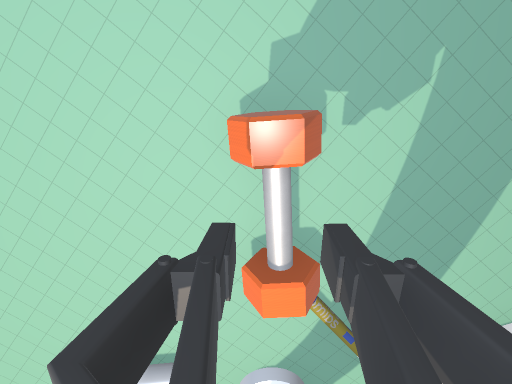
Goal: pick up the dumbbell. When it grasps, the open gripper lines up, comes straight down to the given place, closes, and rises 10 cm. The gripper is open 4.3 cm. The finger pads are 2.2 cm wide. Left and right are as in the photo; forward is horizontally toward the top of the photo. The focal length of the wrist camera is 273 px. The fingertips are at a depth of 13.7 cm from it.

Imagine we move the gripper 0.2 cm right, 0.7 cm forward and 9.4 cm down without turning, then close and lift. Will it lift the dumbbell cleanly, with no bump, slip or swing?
No.
